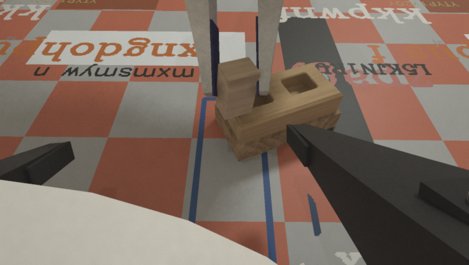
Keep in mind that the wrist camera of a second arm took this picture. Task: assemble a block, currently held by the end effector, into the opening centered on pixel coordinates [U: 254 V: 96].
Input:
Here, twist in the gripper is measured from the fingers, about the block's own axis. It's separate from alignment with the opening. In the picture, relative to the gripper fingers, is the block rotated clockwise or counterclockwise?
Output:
It's rotated counterclockwise.
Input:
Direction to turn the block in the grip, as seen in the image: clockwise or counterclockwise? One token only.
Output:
clockwise
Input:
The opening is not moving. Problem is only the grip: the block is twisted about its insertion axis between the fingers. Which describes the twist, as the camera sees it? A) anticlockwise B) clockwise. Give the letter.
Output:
A
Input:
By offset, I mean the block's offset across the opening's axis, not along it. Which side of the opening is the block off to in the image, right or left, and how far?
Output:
Left, 10 mm
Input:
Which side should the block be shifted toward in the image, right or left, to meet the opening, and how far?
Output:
Right, 10 mm
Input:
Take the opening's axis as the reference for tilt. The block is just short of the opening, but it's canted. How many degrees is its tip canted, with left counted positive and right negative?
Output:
+5°
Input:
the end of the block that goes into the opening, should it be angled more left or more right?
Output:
right
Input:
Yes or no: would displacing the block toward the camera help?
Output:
No
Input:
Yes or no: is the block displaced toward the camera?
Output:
Yes
